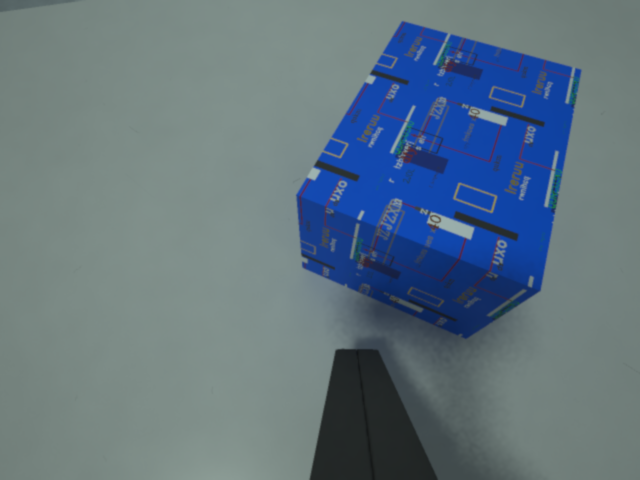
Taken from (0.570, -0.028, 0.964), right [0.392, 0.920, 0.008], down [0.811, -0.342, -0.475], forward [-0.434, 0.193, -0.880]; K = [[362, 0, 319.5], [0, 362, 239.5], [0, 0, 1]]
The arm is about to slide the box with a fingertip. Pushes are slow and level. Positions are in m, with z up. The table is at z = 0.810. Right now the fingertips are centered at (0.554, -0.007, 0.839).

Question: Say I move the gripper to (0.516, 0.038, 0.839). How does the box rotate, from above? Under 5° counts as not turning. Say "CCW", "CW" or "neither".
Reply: neither

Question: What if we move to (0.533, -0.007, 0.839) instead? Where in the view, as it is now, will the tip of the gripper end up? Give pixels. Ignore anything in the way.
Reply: (330, 301)

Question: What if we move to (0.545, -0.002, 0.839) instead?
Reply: (357, 328)

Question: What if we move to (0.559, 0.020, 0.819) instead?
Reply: (419, 351)
